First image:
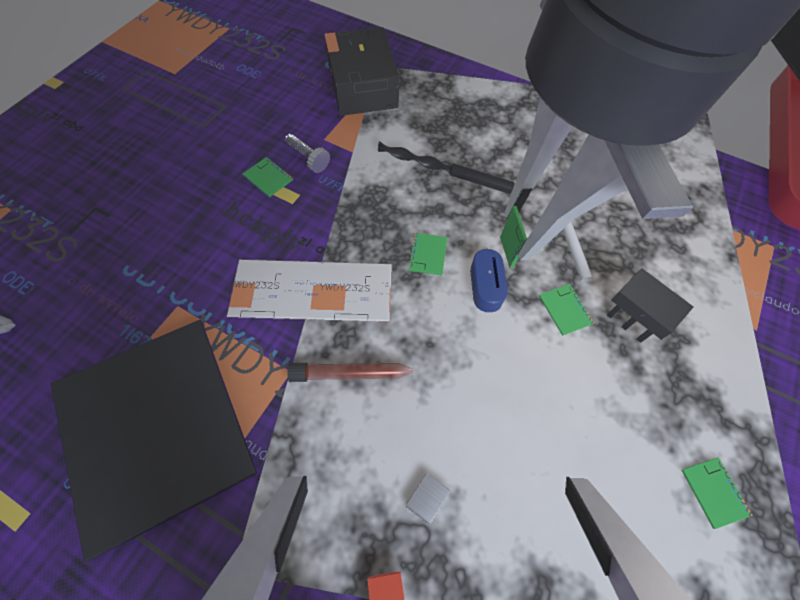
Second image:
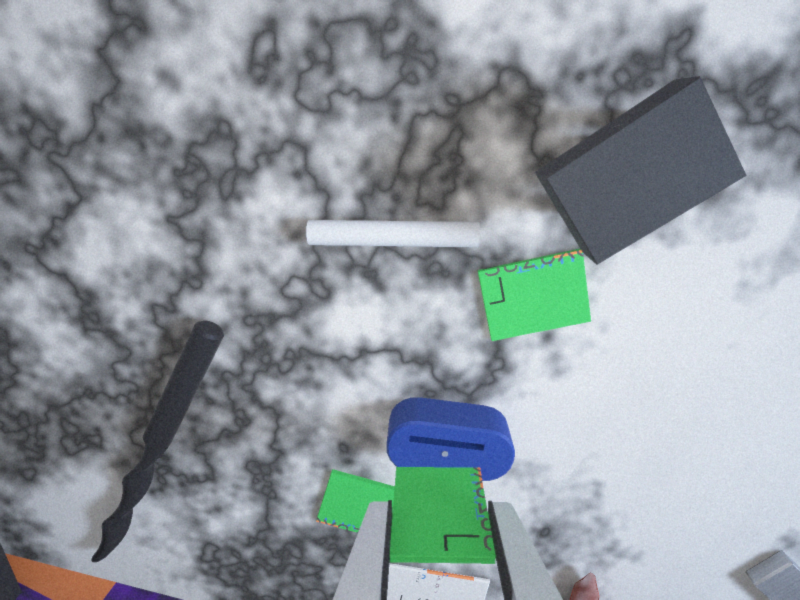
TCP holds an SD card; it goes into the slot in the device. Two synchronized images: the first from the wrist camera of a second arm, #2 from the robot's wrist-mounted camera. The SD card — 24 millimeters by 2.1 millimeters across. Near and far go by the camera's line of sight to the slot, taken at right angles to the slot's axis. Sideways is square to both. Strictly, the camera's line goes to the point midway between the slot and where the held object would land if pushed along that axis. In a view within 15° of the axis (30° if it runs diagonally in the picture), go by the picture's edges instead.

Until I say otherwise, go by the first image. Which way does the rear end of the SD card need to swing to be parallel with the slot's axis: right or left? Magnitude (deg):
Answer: 1 deg left
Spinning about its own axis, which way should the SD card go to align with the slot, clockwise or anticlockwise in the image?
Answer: It should go clockwise.
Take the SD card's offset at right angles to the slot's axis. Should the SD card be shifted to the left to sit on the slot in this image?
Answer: Yes
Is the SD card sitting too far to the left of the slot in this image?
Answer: No
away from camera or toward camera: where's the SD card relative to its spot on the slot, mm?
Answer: away from camera, 5 mm
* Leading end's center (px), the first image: (506, 252)
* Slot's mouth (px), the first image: (495, 272)
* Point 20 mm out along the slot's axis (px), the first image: (502, 256)
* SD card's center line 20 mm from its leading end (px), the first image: (514, 234)
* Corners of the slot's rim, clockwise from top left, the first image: (491, 256), (495, 256), (499, 288), (496, 288)
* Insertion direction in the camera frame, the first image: [-0.02, 0.45, 0.89]
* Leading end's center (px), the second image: (437, 469)
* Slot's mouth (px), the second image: (446, 443)
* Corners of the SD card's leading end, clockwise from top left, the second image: (396, 466), (480, 467), (479, 473), (396, 472)
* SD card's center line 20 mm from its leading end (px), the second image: (440, 521)
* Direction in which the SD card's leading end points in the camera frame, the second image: [0.04, -0.33, 0.94]
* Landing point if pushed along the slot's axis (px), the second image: (436, 432)
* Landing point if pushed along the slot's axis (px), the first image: (500, 267)
